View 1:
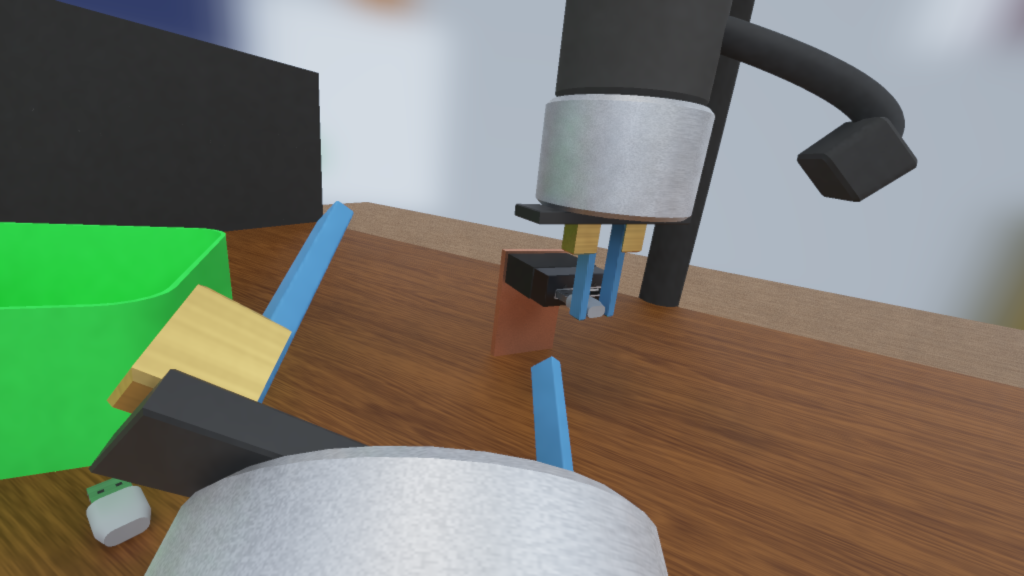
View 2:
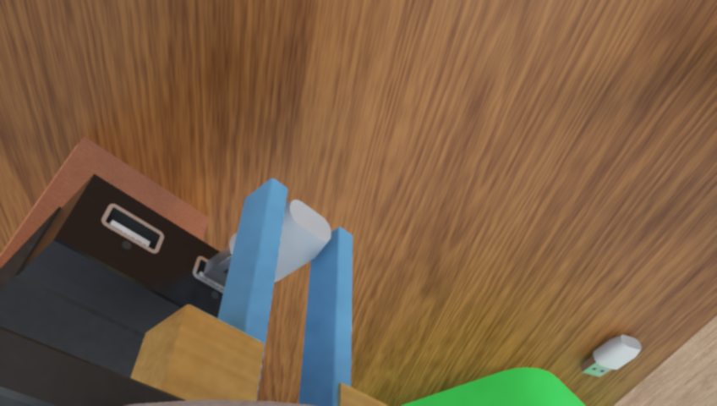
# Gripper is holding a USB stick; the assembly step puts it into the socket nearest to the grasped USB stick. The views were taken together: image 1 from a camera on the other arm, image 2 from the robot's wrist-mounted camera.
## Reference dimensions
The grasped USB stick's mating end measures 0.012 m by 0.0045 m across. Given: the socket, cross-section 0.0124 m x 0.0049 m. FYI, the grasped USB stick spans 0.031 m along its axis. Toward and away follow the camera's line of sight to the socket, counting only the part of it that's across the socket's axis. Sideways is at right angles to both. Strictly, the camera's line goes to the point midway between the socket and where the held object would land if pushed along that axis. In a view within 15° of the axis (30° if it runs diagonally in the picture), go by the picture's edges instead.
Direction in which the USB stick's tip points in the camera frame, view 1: [-0.46, -0.33, 0.83]
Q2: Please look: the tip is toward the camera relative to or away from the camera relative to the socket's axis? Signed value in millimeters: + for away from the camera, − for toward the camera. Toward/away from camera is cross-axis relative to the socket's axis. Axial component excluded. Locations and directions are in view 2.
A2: 0.1
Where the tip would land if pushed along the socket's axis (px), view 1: (563, 293)
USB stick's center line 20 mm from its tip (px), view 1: (584, 304)
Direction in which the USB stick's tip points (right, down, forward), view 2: [-0.73, 0.49, 0.47]
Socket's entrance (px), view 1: (564, 293)
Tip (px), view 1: (564, 293)
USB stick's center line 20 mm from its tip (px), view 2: (277, 243)
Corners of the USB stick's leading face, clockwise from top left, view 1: (557, 291), (572, 289), (571, 296), (556, 297)
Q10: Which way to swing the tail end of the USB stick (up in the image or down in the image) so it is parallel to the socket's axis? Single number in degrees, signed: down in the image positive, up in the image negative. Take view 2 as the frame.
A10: 0
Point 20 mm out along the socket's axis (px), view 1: (583, 304)
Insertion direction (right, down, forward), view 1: [-0.46, -0.33, 0.83]
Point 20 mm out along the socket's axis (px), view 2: (271, 242)
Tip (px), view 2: (224, 279)
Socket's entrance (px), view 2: (218, 278)
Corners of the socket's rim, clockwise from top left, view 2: (200, 258), (240, 282), (236, 297), (195, 274)
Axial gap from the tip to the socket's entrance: 1.3 mm
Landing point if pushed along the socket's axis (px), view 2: (221, 281)
